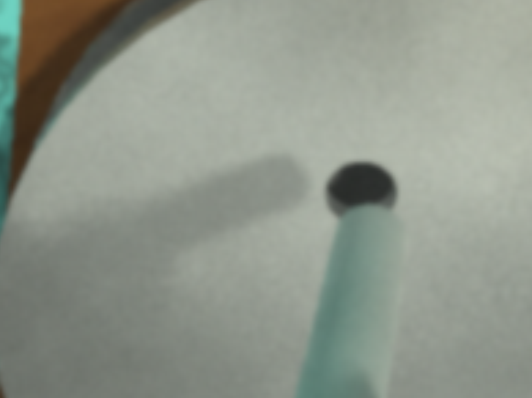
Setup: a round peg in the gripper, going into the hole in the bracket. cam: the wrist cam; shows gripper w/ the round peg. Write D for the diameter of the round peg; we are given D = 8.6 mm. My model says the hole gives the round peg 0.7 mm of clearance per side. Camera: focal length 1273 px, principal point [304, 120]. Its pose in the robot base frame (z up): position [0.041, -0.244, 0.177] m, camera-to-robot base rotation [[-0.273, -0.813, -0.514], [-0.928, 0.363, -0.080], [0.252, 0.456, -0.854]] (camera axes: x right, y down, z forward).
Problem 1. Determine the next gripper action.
Tilt the round peg's back end 8° to the right, pivoting on its tip. Move the round peg 0.8 mm to the left and 8.6 mm away from the viewer. Then slide it straight in.
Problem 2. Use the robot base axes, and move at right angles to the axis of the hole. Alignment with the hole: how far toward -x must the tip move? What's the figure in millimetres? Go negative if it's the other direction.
+8.2
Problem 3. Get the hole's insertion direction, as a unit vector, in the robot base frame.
[-0.11, -0.23, -0.97]
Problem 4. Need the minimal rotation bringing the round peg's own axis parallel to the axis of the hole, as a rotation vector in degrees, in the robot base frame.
[8, -3, 0]
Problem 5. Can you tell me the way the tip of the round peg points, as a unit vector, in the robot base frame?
[-0.15, -0.36, -0.92]
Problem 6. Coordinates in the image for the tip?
[371, 237]
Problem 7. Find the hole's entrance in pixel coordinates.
[361, 193]
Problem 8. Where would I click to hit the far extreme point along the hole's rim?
[363, 224]
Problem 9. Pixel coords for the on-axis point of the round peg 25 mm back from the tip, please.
[346, 367]
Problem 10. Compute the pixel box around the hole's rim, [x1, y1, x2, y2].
[324, 161, 397, 225]
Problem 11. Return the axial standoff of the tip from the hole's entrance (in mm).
26.0 mm
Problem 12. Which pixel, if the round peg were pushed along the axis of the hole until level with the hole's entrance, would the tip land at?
[362, 137]
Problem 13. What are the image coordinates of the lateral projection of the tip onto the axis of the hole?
[369, 300]
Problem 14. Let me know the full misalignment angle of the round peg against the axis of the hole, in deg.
8°
